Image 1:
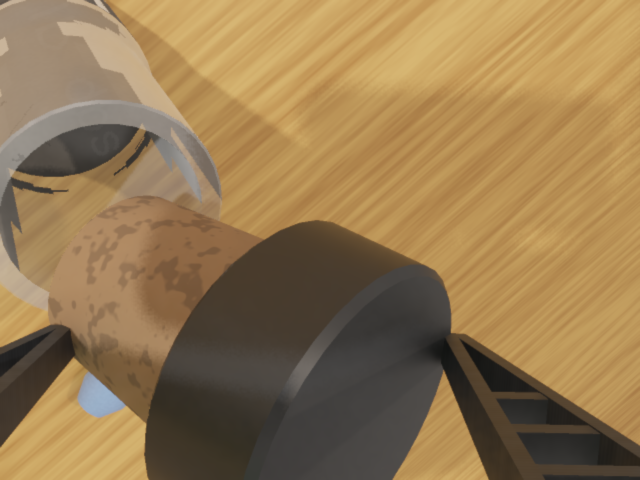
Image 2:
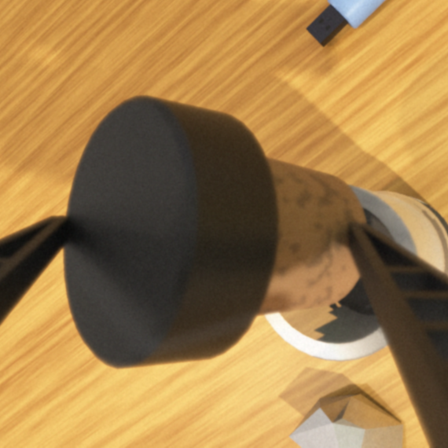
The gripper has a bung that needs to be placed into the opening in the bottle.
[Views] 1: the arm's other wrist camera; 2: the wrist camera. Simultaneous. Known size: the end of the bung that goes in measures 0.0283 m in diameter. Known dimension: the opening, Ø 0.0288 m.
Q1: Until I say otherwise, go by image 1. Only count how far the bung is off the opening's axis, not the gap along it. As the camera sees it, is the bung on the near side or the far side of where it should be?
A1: the far side

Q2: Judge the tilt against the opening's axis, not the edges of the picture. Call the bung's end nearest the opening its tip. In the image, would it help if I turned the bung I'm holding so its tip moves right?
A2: Yes

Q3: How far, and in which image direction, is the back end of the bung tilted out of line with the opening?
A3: 26° to the right

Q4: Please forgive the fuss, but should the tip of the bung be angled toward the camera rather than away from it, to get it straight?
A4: No

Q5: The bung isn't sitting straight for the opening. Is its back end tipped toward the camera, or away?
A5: Away
